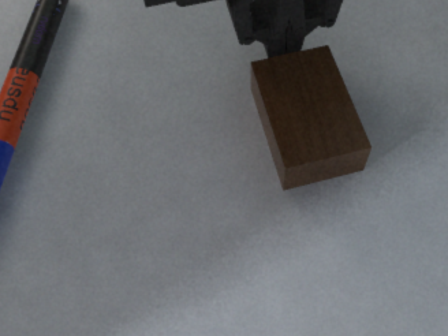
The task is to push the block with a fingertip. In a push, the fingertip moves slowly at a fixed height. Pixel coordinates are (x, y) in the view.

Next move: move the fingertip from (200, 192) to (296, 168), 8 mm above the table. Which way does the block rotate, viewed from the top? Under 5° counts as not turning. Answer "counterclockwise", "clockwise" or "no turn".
counterclockwise

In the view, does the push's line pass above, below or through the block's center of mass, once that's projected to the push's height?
Below it
